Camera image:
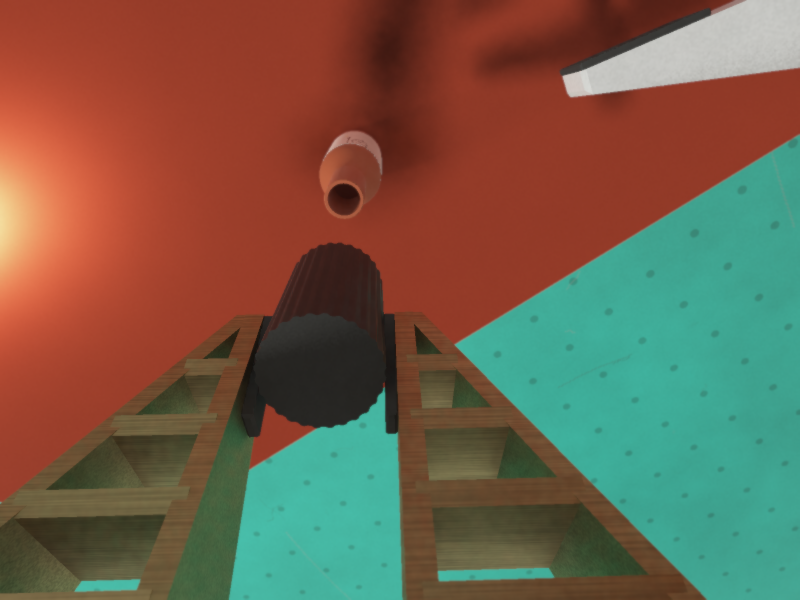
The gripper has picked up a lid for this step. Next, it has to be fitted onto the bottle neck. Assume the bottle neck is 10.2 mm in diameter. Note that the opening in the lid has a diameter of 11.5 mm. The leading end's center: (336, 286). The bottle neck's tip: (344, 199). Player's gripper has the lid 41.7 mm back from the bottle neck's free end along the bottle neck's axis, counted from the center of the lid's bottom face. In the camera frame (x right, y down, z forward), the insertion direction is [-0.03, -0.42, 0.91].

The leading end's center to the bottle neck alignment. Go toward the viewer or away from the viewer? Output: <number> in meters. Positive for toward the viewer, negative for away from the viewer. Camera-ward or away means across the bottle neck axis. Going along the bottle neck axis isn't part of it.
+0.0055

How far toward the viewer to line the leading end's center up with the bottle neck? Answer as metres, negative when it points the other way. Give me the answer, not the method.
+0.0055

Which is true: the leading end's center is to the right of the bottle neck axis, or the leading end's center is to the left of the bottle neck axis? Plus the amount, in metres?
Right, 0.0027 m

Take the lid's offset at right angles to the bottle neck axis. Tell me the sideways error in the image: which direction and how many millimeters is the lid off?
Right, 2.7 mm

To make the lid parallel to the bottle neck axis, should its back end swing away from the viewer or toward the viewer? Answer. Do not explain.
Away

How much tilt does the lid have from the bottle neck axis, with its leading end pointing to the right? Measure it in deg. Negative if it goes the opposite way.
-0.1
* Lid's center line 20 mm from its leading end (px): (328, 333)
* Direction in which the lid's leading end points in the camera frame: [-0.04, -0.37, 0.93]
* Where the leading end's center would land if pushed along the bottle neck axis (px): (349, 222)
